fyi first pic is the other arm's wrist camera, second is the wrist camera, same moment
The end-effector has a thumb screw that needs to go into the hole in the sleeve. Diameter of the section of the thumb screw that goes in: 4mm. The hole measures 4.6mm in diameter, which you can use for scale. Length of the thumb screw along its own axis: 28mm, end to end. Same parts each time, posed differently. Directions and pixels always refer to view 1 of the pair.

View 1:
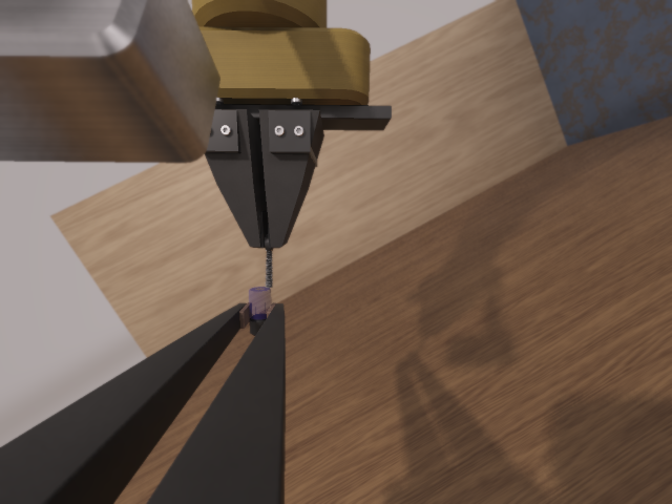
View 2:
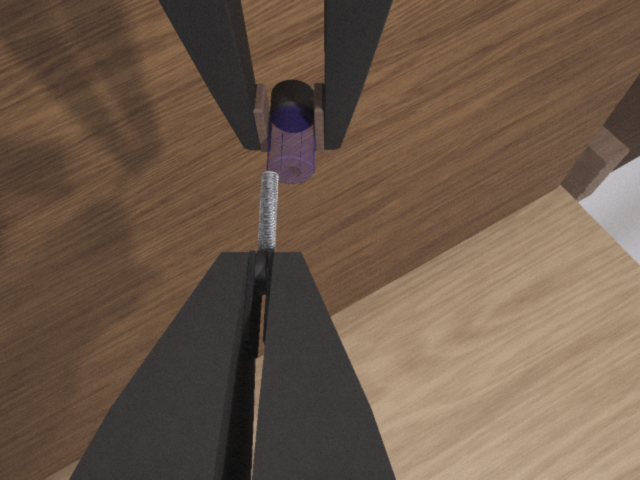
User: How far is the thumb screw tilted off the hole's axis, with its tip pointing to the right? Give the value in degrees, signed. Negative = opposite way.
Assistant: -1
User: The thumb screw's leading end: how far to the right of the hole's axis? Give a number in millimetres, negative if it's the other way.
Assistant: 4.6
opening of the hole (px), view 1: [260, 289]
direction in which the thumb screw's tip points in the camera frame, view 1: [-0.01, 1.00, 0.03]

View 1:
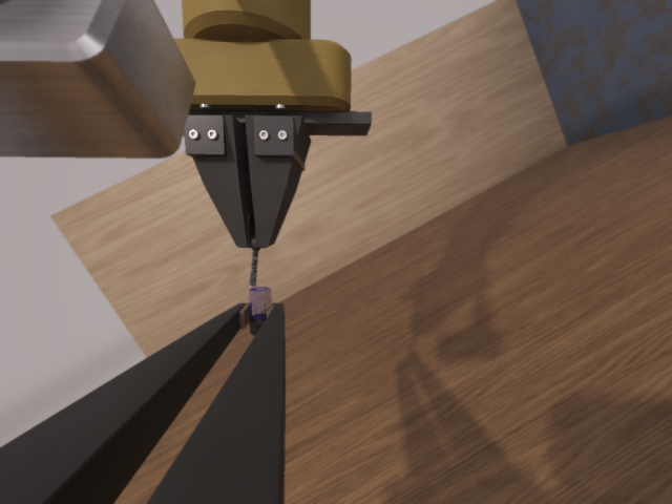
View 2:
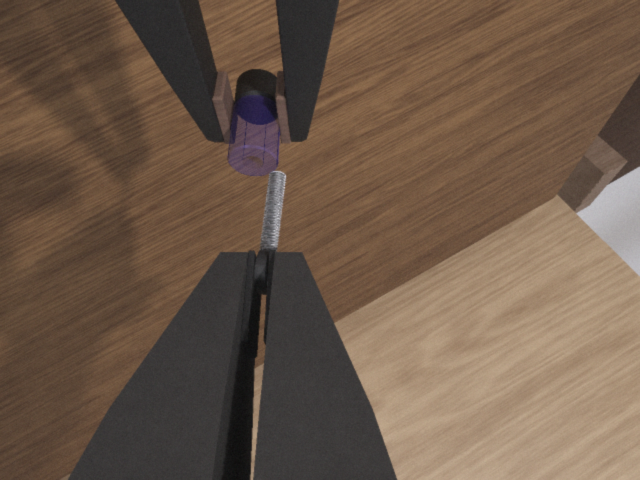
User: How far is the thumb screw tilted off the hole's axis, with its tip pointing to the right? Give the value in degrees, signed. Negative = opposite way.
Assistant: -6
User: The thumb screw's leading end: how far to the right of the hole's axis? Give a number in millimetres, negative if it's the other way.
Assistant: -3.8
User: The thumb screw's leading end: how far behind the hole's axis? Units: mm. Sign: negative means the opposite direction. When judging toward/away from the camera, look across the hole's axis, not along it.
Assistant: 5.3
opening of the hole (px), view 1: [260, 289]
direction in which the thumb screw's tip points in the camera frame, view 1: [-0.09, 1.00, -0.01]

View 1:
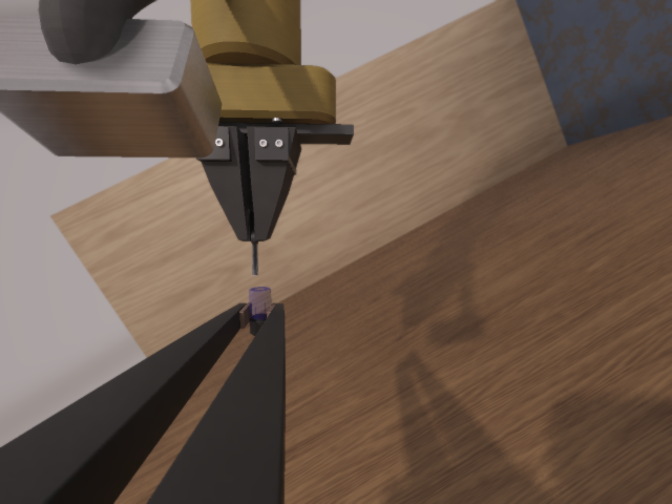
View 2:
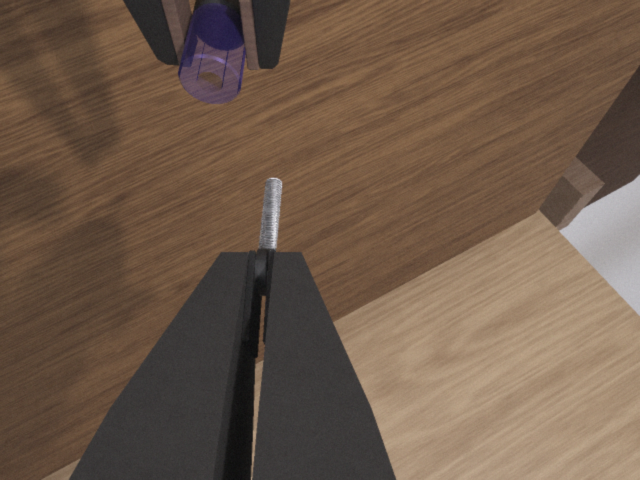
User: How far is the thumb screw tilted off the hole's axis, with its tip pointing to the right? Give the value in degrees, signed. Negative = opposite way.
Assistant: -1
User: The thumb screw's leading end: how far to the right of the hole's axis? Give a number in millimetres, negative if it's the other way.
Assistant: -2.5
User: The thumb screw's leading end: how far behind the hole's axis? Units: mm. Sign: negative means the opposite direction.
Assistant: 28.9
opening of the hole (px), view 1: [260, 289]
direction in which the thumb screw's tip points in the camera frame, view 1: [-0.03, 0.99, 0.11]
